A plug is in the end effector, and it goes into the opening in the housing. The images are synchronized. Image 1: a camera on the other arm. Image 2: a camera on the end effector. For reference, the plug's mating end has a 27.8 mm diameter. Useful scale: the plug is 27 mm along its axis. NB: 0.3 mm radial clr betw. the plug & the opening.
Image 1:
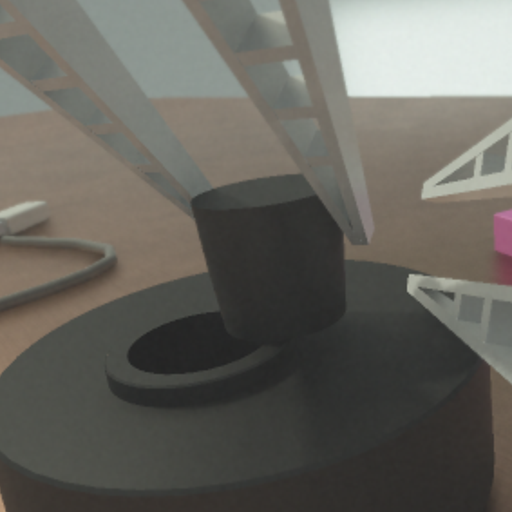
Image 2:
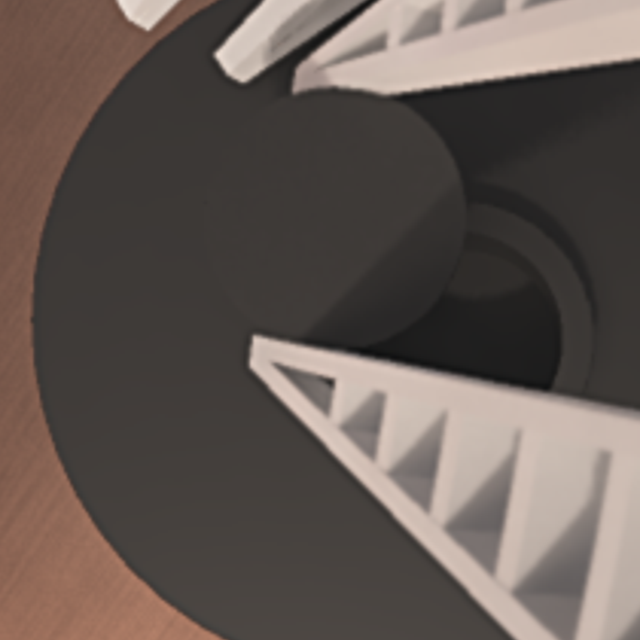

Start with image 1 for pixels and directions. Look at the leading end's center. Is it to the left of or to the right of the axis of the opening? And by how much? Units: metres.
right, 0.018 m
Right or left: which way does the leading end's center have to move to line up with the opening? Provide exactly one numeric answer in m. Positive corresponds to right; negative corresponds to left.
-0.018
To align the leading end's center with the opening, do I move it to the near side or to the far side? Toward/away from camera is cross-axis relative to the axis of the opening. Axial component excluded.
near side
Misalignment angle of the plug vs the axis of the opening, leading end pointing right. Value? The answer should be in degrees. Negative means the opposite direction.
+1
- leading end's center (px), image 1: (286,315)
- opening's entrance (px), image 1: (201,339)
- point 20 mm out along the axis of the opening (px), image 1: (183,243)
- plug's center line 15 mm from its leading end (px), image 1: (275,246)
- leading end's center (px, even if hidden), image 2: (364,237)
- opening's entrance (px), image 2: (454,339)
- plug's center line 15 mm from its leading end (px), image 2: (347,226)
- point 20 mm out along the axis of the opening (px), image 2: (444,335)
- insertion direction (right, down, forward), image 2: [0.29, 0.12, 0.95]
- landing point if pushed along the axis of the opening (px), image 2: (364,238)
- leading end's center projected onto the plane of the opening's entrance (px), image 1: (286,317)
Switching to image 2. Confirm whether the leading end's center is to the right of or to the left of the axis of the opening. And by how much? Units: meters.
left, 0.012 m
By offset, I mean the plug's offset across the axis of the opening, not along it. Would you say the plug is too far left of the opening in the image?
Yes
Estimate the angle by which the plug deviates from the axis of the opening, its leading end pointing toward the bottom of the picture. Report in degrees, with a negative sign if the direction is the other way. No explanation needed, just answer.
-1
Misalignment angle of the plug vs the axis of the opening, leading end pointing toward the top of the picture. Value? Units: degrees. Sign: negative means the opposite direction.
+1
